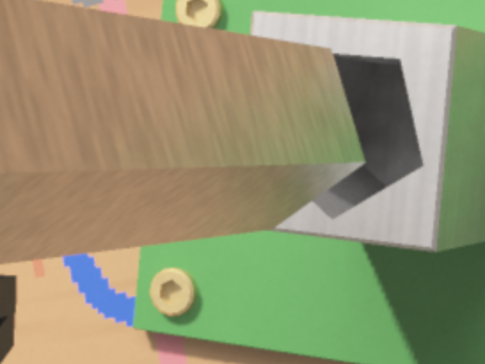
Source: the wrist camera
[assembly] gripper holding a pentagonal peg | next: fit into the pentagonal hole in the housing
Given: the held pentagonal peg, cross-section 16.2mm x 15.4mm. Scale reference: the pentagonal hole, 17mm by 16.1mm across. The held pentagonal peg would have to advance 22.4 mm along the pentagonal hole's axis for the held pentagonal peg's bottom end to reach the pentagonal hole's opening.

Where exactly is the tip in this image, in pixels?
(273, 129)
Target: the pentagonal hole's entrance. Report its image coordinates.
(340, 128)
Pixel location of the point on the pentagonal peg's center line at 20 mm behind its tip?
(184, 127)
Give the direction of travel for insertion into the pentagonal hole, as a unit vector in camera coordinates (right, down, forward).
[0.43, 0.02, 0.90]
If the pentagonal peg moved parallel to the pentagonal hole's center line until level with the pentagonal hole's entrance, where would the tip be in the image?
(350, 131)
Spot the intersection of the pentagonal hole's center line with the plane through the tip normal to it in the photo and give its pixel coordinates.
(262, 126)
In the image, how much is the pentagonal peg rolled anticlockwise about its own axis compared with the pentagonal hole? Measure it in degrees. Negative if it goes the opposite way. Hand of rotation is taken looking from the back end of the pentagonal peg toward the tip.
5
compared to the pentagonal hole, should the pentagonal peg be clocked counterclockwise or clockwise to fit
clockwise
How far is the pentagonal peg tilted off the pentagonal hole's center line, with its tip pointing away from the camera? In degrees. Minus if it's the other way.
0
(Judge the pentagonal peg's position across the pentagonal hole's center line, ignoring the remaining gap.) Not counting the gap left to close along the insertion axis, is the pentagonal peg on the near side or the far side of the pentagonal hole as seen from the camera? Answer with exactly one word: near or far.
near
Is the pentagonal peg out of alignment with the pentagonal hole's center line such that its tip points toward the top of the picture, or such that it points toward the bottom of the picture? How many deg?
0 degrees
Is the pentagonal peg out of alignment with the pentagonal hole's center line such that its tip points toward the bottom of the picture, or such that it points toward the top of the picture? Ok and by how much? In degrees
0 degrees
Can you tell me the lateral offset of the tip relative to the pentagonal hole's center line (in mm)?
1.1 mm
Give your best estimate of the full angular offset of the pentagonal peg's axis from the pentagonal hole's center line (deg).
0 degrees
